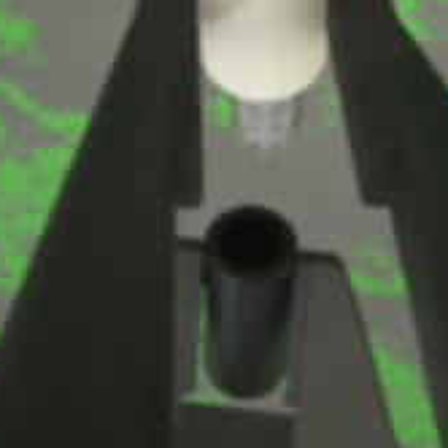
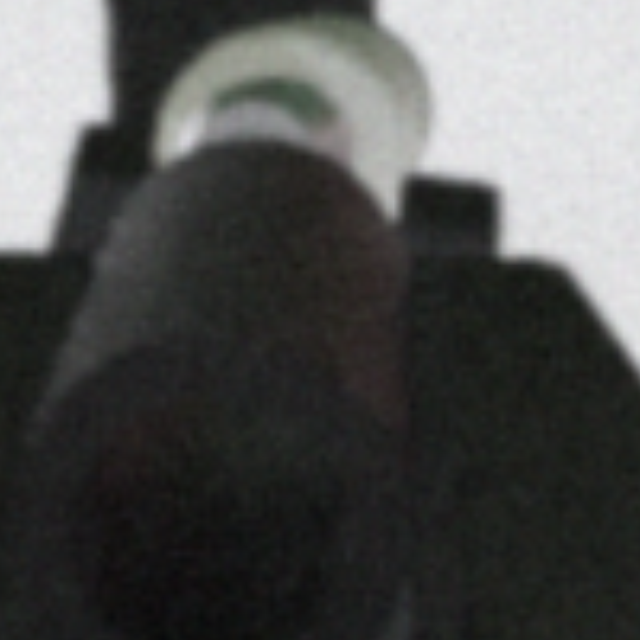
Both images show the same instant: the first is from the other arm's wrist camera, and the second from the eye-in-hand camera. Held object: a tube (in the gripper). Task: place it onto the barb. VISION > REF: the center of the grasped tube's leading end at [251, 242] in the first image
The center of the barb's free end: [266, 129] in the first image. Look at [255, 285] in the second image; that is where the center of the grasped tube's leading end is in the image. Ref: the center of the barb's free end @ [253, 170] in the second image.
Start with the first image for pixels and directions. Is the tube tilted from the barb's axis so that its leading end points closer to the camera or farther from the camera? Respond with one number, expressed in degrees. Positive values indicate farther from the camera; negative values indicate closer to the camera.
+8
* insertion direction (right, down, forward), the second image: [0.04, -0.01, 1.00]
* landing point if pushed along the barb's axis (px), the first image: [245, 151]
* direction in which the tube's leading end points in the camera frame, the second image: [-0.01, -0.15, 0.99]
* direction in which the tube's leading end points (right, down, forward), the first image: [0.01, -0.67, -0.74]
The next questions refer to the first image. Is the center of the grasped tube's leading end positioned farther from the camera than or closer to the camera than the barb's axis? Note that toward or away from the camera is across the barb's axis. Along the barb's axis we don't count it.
closer
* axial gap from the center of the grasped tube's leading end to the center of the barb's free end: 26.4 mm
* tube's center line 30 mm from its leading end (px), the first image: [245, 346]
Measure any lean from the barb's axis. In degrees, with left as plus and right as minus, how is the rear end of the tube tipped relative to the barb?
+4°
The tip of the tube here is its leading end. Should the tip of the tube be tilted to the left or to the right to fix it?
The tip should be tilted to the left.
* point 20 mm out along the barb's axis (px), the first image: [269, 201]
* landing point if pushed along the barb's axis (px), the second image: [296, 236]
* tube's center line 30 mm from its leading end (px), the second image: [218, 486]
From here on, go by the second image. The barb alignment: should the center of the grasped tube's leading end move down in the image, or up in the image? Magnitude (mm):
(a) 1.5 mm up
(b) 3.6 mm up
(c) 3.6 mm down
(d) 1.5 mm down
b
